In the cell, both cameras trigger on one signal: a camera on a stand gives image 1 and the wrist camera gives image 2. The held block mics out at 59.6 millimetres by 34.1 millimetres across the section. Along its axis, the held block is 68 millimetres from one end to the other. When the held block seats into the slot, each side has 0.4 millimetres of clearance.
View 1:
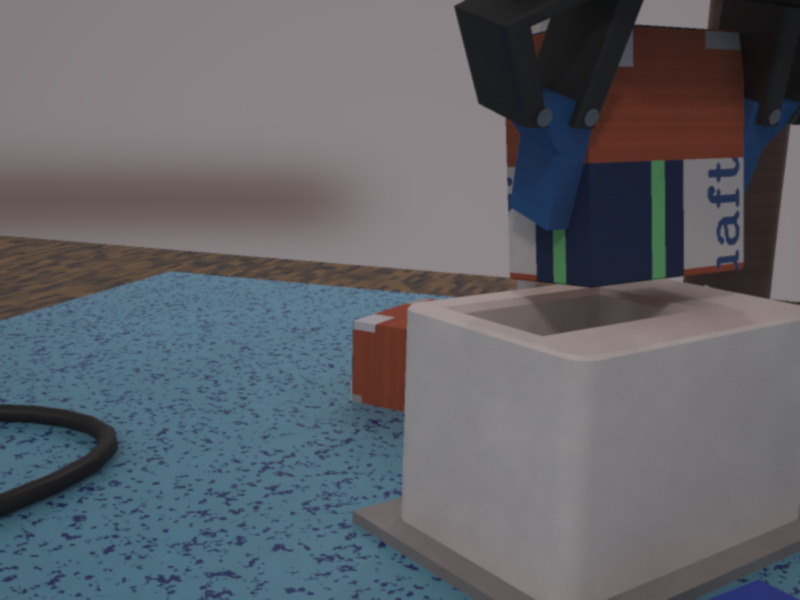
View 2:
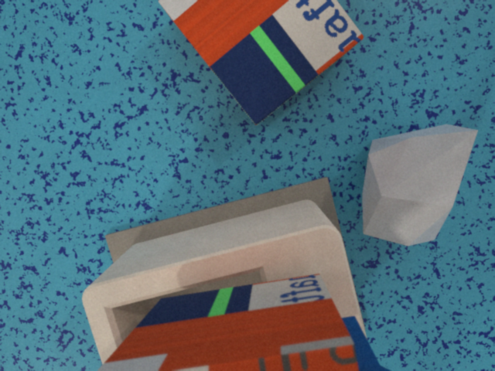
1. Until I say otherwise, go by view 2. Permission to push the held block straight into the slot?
No. Swing the held block's rear end 3° right and 5° to the far side, pivoting on its leading end. Turn it 5° counterclockwise, as seen from its rear end. Shift the held block 19.1 mm left and 8.2 mm to the far side. Then guide it straight in.
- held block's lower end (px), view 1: (626, 274)
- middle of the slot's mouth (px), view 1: (574, 308)
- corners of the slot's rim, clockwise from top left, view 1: (452, 307), (600, 288), (693, 308), (542, 333)
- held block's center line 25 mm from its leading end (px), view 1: (625, 188)
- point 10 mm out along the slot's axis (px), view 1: (576, 273)
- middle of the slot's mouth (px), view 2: (196, 332)
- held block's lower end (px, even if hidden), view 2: (247, 330)
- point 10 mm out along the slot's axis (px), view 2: (192, 345)
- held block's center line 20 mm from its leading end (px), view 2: (244, 352)
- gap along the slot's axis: 8.0 mm
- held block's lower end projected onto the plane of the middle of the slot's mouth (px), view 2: (247, 321)
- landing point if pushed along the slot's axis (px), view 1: (624, 301)

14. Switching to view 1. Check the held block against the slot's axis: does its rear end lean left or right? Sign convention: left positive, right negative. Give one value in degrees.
5
